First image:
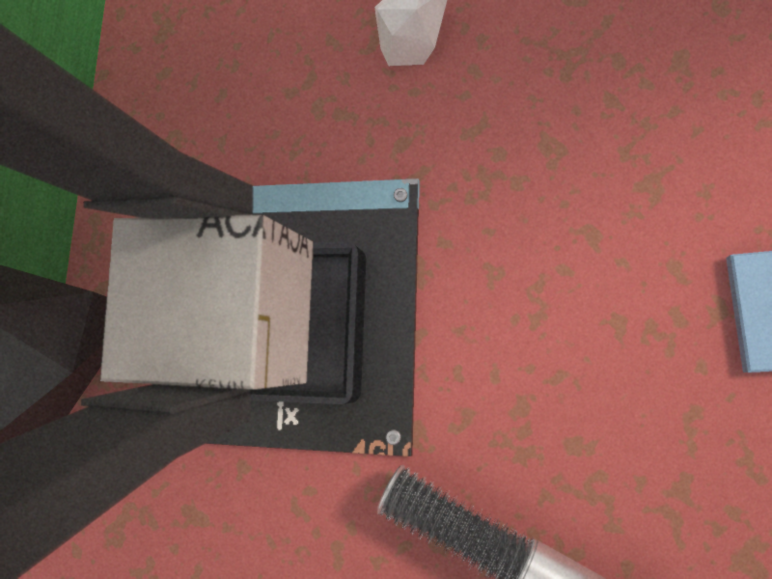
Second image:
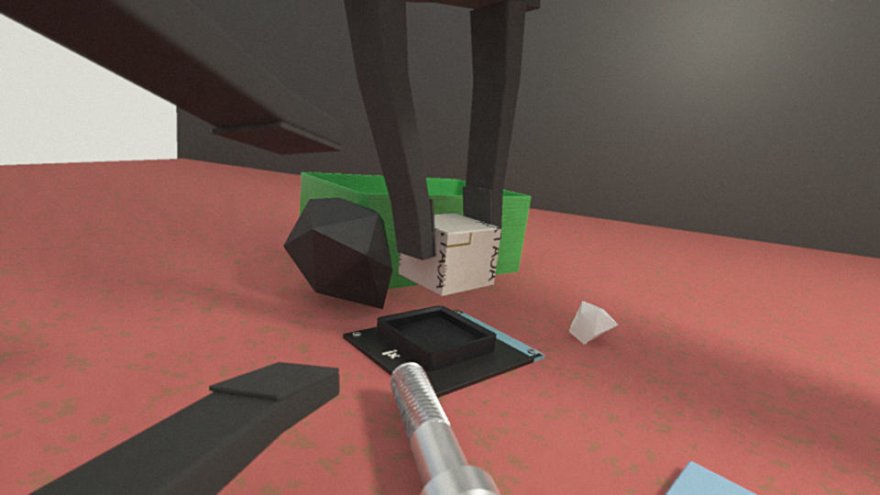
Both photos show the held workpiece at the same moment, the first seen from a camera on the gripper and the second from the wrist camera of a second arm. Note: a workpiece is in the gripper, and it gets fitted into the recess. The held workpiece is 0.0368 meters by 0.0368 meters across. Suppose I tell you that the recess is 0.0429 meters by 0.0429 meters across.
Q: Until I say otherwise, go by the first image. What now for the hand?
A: Tilt the workpiece's back end 2° up in the image, pivoting on its leading end. Move the workpiece 2.4 mm away from the camera. Then push it straight in.
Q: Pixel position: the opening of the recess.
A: x=278, y=320
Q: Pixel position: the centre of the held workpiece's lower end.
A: x=245, y=310
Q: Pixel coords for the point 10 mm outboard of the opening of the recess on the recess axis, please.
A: x=265, y=317
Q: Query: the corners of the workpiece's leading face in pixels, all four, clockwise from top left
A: x=190, y=245, x=311, y=244, x=304, y=380, x=181, y=374
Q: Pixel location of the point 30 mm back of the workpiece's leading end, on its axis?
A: x=184, y=300
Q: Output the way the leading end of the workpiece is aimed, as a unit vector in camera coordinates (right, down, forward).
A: [0.23, 0.11, 0.97]
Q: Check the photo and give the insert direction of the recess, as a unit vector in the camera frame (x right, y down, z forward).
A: [0.23, 0.15, 0.96]
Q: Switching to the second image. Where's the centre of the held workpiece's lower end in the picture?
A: x=445, y=279
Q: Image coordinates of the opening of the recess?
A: x=436, y=326
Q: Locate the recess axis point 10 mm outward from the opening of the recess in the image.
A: x=438, y=309
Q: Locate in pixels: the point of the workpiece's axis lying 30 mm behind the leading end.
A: x=451, y=226
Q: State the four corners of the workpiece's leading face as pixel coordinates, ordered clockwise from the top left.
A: x=400, y=274, x=449, y=266, x=492, y=285, x=441, y=296
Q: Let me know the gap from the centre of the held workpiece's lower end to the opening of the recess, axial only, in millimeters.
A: 28.1 mm
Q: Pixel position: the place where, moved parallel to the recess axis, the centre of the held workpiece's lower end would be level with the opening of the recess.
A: x=439, y=328
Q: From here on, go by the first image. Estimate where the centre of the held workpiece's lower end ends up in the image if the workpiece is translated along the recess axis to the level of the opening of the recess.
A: x=286, y=320
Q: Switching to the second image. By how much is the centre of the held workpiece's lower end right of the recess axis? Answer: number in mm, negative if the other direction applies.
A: 1.8
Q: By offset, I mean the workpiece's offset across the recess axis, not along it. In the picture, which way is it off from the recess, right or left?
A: right
